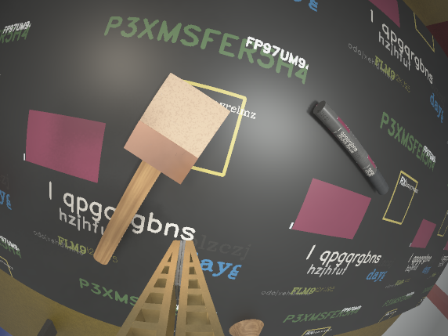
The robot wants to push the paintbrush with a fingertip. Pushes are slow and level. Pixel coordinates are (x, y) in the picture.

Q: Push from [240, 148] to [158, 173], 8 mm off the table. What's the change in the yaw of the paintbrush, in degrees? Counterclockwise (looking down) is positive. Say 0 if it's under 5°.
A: 0
